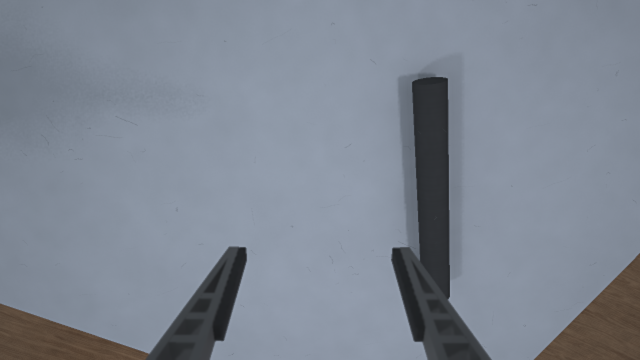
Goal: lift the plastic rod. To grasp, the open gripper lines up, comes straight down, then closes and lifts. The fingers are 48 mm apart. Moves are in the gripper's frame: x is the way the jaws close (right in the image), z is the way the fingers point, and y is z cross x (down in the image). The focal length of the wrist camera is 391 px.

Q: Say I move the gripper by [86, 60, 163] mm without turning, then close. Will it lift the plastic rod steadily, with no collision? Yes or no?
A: Yes

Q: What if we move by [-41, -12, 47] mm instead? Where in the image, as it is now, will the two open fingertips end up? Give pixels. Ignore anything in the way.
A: [167, 166] and [279, 166]

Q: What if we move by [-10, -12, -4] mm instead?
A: [211, 228] and [365, 229]
